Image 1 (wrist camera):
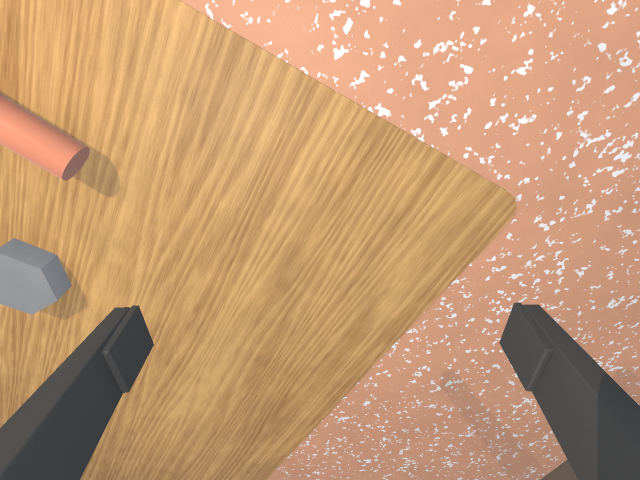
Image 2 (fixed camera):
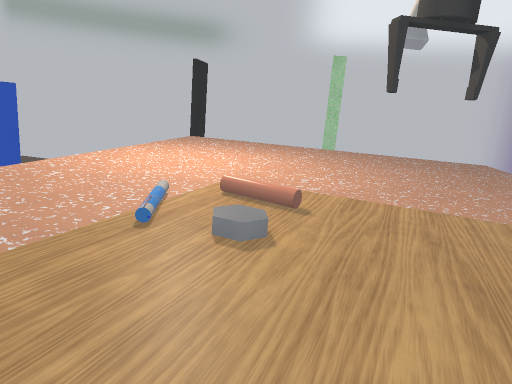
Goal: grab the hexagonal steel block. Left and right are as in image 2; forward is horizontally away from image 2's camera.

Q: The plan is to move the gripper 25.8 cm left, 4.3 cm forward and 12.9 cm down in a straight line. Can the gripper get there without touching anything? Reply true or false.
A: true
